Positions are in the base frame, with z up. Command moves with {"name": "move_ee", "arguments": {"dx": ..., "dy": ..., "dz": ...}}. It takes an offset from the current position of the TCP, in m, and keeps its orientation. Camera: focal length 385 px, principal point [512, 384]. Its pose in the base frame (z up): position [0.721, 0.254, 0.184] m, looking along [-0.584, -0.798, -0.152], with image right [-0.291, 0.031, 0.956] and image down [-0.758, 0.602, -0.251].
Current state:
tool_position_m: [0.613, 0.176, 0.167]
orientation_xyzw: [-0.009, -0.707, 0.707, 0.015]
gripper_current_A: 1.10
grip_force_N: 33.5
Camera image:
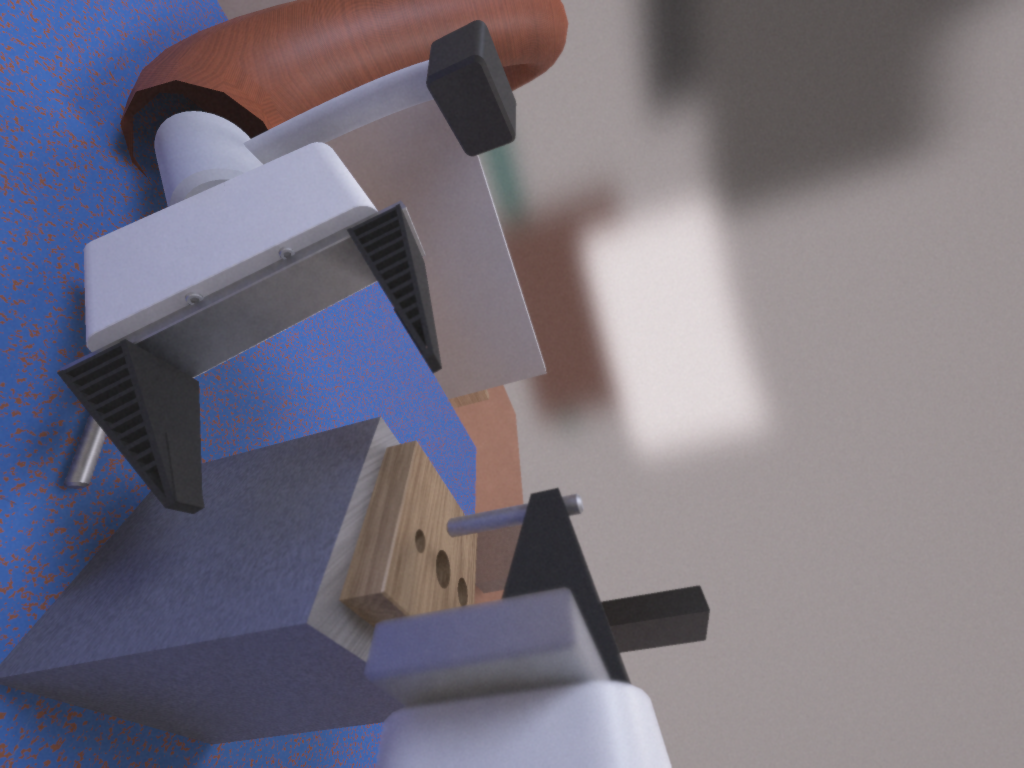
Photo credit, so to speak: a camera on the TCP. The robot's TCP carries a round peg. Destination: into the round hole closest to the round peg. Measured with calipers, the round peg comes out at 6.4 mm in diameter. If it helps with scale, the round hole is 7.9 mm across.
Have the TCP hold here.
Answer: {"name": "move_ee", "arguments": {"dx": 0.000, "dy": 0.000, "dz": 0.000}}

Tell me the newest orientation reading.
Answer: [-0.009, -0.707, 0.707, 0.015]

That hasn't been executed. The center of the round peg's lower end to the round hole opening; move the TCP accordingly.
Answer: {"name": "move_ee", "arguments": {"dx": 0.000, "dy": 0.003, "dz": -0.010}}
